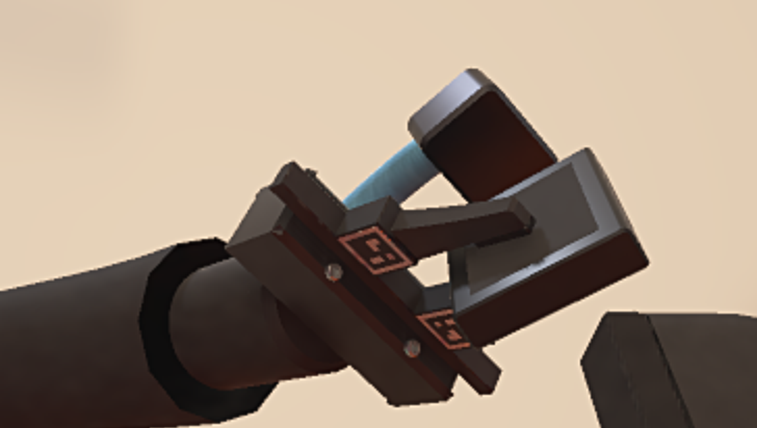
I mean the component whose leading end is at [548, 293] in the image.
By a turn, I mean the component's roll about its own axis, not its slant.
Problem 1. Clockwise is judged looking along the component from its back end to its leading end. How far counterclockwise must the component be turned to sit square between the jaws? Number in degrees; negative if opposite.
-7
